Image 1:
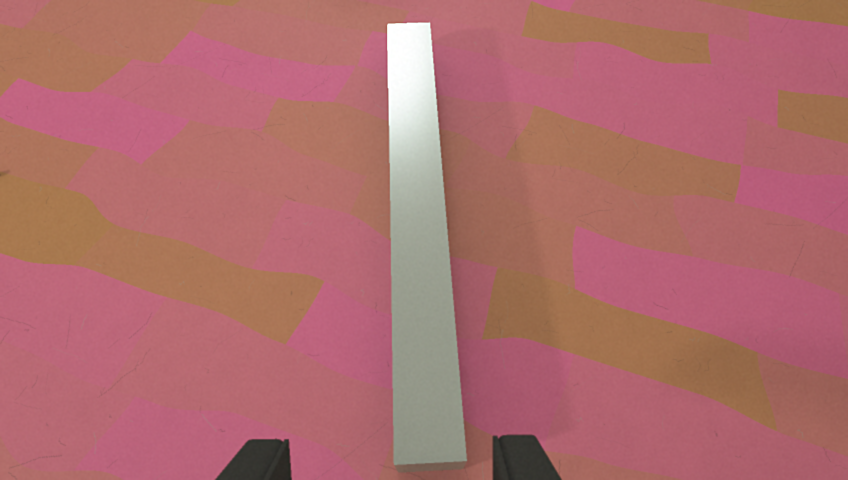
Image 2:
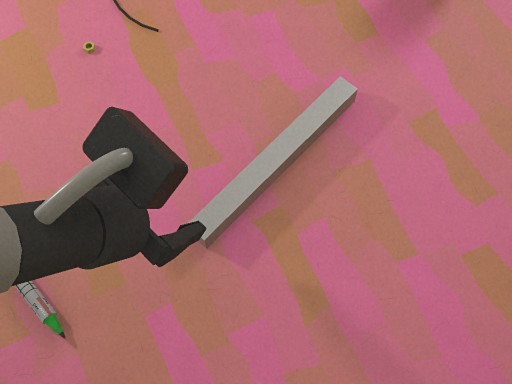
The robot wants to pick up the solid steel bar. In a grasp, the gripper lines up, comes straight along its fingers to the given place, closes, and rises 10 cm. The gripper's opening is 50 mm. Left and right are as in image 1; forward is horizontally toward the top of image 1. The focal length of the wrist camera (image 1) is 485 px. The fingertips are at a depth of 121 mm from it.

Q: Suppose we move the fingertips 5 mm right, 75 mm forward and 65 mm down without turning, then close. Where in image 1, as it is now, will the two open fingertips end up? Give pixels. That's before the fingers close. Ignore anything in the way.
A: [363, 299] and [476, 297]

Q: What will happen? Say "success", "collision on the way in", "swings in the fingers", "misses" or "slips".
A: swings in the fingers

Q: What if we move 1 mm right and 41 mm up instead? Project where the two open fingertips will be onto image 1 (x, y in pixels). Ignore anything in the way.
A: [237, 444] and [520, 439]

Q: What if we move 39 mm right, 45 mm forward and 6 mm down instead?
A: [442, 310] and [606, 307]

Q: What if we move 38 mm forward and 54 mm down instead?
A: [340, 376] and [470, 374]

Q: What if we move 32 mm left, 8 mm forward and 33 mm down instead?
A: [220, 452] and [378, 450]
